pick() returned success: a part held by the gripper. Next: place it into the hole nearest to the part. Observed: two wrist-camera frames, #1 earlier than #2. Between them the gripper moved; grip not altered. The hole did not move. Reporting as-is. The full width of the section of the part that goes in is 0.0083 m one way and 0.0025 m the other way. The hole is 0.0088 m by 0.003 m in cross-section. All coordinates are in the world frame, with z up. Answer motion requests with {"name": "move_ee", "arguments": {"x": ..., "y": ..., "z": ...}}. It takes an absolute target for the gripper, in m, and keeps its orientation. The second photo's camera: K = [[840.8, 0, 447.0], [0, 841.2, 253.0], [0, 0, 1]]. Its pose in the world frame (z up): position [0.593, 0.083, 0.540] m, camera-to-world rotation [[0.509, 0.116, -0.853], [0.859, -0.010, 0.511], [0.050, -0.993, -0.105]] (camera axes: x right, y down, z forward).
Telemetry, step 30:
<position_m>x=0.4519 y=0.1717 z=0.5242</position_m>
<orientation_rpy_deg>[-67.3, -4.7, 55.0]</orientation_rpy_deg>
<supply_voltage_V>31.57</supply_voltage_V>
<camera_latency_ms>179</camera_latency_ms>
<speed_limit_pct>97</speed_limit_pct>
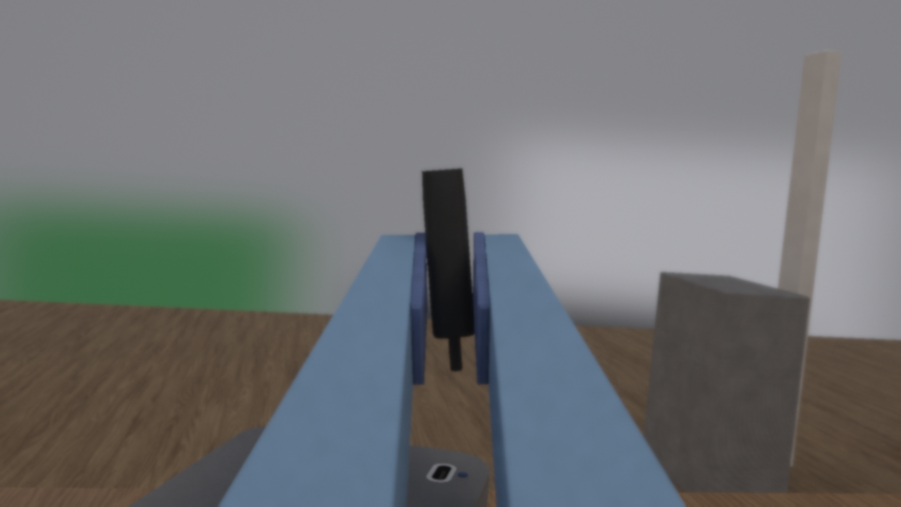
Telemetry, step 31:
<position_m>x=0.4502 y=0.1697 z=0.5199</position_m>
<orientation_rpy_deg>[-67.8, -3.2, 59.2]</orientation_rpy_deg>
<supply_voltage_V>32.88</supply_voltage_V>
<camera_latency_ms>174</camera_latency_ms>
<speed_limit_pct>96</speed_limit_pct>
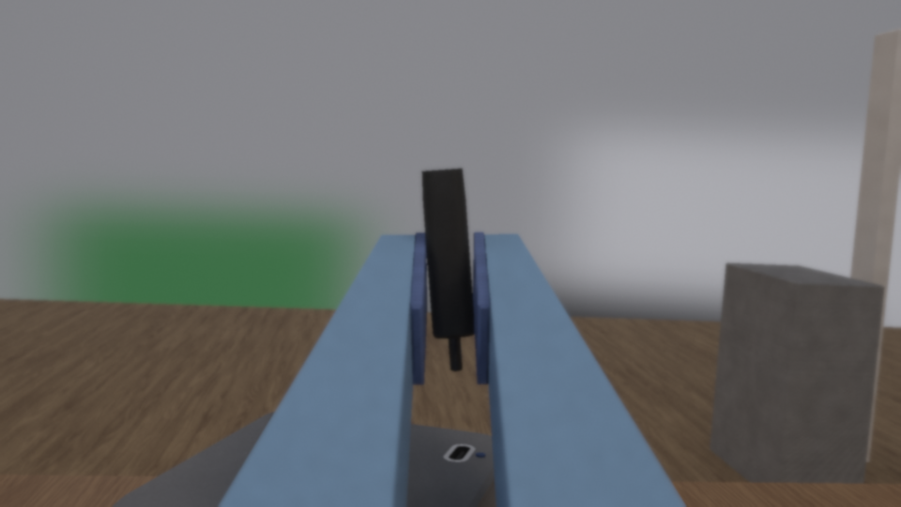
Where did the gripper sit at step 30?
x=0.4519 y=0.1717 z=0.5242

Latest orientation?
[-67.8, -3.2, 59.2]

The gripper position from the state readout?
x=0.4502 y=0.1697 z=0.5199
